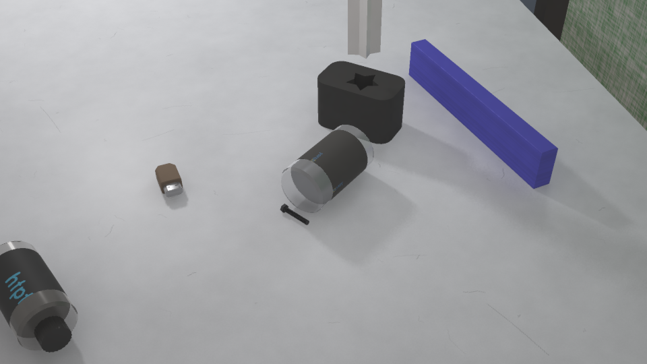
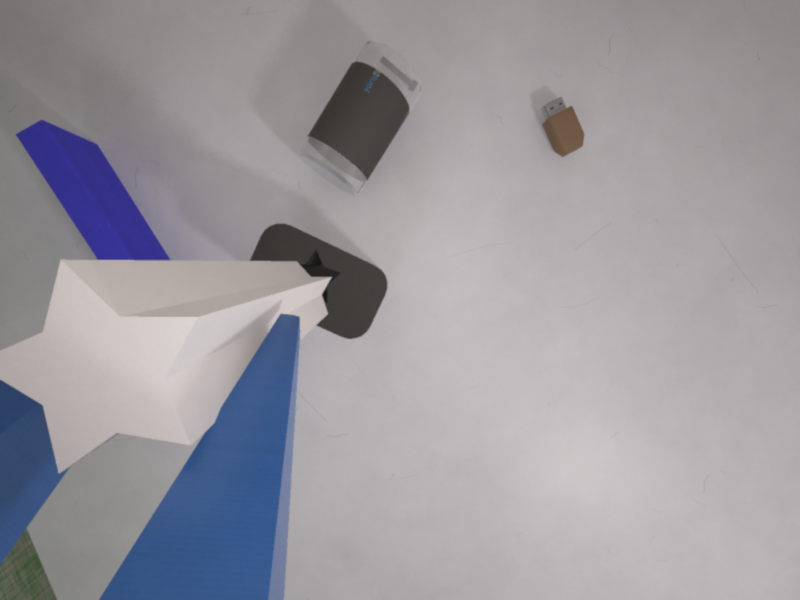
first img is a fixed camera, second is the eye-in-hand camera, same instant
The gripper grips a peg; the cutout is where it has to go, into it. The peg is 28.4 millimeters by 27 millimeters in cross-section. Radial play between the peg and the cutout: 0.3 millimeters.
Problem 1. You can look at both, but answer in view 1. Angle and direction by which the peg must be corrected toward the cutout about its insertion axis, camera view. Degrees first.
19° clockwise

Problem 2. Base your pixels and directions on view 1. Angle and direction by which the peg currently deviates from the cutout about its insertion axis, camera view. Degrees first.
19° counterclockwise

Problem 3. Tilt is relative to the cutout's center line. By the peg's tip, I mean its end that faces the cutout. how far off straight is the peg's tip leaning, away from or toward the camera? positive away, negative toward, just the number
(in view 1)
-2°

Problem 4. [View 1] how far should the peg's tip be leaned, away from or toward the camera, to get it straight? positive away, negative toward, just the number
+2°

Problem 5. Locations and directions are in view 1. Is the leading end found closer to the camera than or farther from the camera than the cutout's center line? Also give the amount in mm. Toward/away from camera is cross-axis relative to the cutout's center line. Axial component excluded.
farther, 6.5 mm
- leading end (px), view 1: (363, 50)
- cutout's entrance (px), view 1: (363, 81)
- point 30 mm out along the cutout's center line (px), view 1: (364, 50)
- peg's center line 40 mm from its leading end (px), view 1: (363, 7)
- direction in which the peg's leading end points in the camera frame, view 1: [0.02, 0.79, 0.61]
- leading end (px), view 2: (304, 292)
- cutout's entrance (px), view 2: (313, 278)
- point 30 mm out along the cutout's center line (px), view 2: (299, 278)
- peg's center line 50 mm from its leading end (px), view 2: (271, 305)
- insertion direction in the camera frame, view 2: [-0.05, -0.09, 0.99]
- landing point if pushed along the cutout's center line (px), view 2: (315, 290)
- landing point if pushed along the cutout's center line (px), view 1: (362, 77)
